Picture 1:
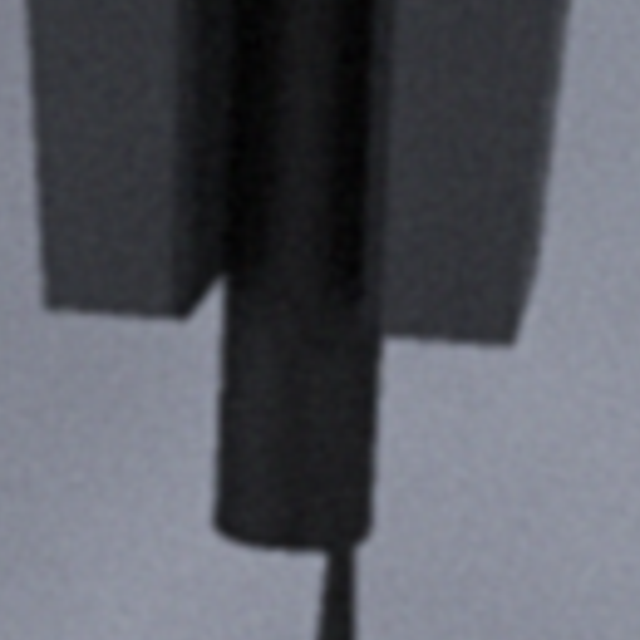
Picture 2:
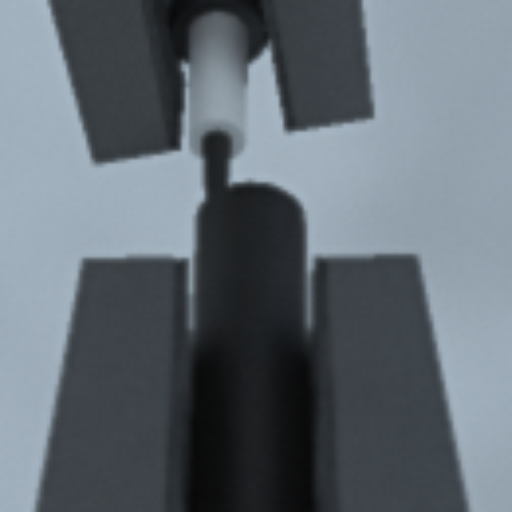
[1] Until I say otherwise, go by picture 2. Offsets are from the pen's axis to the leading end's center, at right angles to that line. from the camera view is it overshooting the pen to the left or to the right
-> to the right
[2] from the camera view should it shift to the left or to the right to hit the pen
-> to the left
